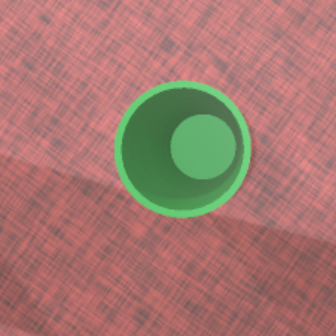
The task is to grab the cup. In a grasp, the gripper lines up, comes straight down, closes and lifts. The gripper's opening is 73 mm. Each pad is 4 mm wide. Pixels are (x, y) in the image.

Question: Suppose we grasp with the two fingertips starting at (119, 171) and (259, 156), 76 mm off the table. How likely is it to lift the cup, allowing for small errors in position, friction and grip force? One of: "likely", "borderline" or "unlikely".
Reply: likely
